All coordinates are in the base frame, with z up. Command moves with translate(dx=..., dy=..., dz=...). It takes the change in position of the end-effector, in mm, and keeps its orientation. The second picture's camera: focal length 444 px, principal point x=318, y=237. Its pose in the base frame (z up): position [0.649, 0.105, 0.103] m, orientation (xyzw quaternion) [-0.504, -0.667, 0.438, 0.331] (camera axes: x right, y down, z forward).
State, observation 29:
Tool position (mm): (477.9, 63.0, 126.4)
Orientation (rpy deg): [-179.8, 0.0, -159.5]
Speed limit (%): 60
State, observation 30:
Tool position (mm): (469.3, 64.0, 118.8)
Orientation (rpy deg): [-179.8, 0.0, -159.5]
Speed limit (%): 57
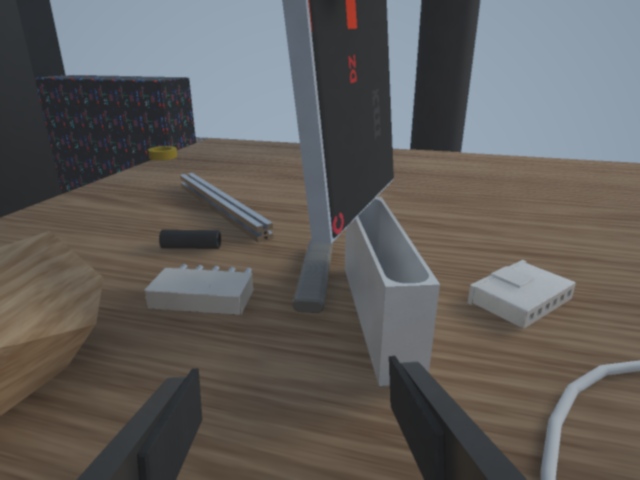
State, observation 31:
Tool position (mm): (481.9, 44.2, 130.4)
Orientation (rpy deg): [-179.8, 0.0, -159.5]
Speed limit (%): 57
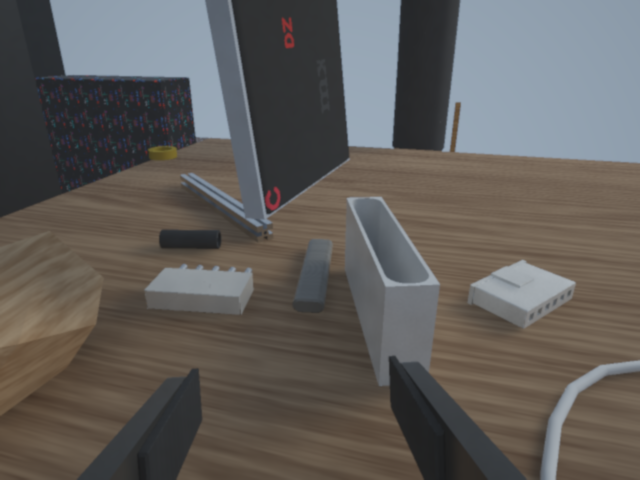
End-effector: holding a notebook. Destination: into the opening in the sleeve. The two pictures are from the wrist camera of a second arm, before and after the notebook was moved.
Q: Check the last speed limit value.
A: 57%

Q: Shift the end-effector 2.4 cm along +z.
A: translate(dx=0.0, dy=0.0, dz=24.0)

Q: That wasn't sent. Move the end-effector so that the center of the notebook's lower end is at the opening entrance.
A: translate(dx=7.7, dy=33.1, dz=-14.1)

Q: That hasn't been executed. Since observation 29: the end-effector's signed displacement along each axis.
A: (4.0, -18.8, 4.0)
